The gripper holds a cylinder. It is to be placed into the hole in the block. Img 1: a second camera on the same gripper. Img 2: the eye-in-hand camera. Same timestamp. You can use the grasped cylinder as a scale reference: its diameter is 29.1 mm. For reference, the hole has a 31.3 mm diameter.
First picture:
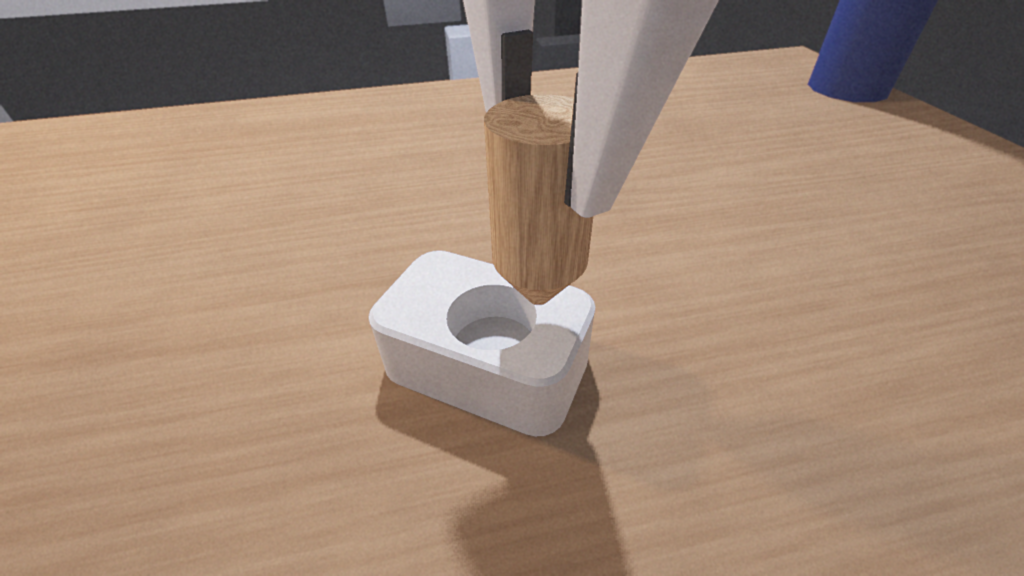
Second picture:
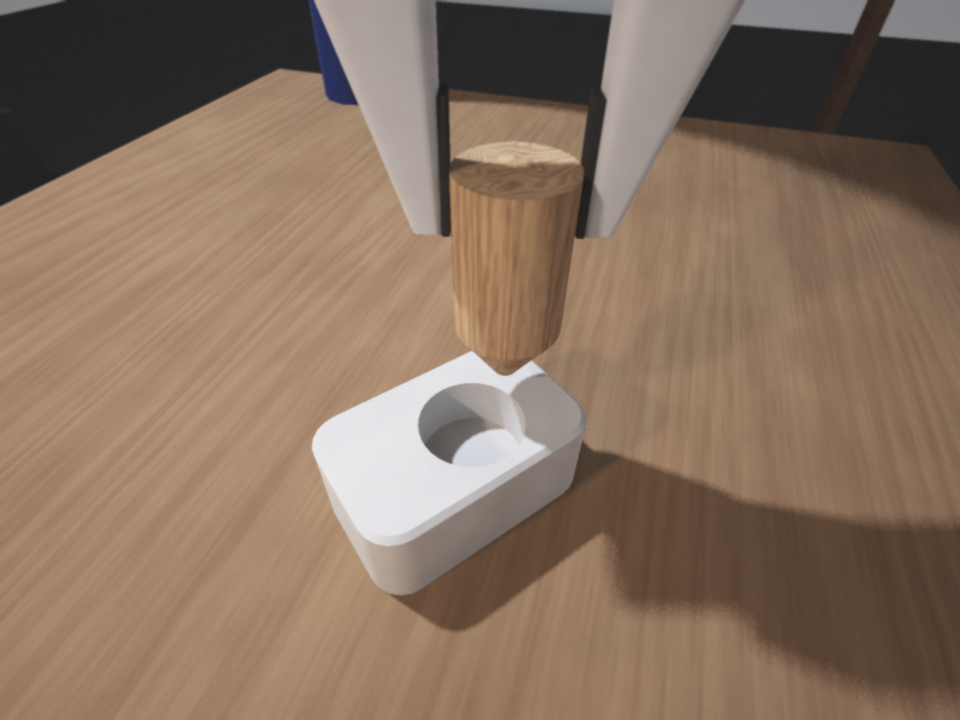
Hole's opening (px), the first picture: (491, 314)
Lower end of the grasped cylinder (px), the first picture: (538, 298)
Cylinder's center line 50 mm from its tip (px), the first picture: (542, 159)
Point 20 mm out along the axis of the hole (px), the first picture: (488, 271)
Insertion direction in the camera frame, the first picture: [0.02, 0.73, 0.68]
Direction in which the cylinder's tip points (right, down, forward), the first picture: [0.02, 0.73, 0.68]
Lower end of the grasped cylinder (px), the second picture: (504, 368)
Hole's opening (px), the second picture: (471, 422)
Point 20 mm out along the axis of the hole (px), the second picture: (471, 373)
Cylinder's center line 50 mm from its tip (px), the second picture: (513, 214)
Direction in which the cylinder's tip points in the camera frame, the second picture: [0.00, 0.72, 0.69]
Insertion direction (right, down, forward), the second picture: [-0.01, 0.72, 0.69]
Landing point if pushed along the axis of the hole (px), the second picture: (503, 389)
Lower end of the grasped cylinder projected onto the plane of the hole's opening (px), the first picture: (538, 317)
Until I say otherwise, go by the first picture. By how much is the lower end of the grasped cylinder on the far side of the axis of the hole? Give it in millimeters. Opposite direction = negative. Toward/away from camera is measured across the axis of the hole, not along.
-1.9
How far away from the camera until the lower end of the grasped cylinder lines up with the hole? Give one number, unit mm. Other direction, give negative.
1.9
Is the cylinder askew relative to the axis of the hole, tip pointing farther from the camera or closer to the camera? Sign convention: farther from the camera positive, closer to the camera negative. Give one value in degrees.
0
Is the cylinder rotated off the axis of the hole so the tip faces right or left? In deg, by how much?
0 degrees
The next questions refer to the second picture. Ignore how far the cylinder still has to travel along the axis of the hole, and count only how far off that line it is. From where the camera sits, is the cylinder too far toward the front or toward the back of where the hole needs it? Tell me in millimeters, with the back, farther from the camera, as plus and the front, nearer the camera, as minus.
+13.3 mm
